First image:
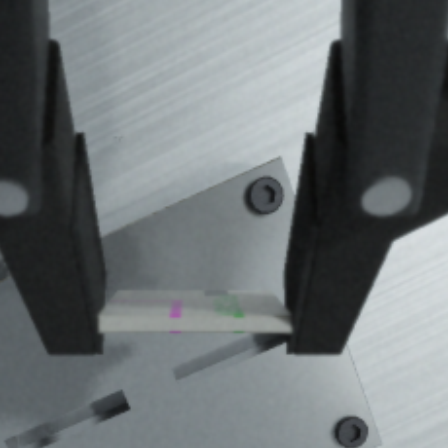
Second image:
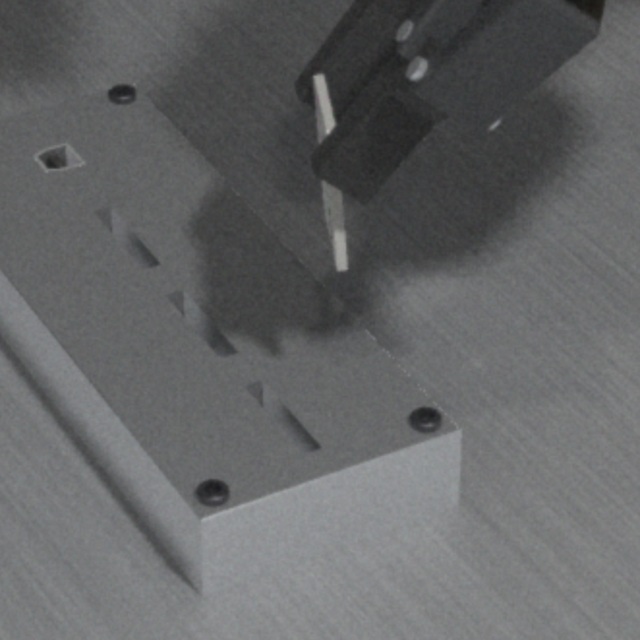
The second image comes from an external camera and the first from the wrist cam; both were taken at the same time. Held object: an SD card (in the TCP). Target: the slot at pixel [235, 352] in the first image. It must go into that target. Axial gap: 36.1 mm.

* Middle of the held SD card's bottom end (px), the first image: (194, 296)
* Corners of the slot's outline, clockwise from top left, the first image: (171, 368), (292, 315), (300, 336), (179, 388)
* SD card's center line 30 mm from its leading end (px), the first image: (194, 322)
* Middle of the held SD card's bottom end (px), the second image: (335, 240)
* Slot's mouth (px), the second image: (282, 416)
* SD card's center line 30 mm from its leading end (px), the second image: (325, 111)
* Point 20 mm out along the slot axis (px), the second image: (282, 339)
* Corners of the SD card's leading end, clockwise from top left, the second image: (324, 212), (334, 210), (347, 270), (337, 271)
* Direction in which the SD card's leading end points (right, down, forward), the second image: [0.06, 0.83, 0.55]
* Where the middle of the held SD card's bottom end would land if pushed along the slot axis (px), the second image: (334, 381)
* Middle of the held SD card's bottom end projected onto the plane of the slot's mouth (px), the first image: (182, 290)
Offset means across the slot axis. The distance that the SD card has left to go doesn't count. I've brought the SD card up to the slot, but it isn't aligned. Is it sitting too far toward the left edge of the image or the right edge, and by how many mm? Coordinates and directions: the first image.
The left edge, 11 mm
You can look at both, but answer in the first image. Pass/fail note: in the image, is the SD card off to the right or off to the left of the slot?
Off to the left
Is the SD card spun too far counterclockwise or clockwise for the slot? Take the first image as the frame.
Clockwise
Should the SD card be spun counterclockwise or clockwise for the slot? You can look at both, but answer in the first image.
Counterclockwise
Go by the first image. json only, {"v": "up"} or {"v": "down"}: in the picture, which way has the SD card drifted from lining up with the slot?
{"v": "up"}
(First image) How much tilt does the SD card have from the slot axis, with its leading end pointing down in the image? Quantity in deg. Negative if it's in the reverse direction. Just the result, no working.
-4
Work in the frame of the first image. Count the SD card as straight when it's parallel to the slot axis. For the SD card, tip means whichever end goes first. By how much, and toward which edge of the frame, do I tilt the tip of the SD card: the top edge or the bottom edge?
4° toward the bottom edge
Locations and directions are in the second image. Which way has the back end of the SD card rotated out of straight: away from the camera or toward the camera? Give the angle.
Away from the camera, 3°
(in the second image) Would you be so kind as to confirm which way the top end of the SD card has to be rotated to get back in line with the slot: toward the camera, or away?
Toward
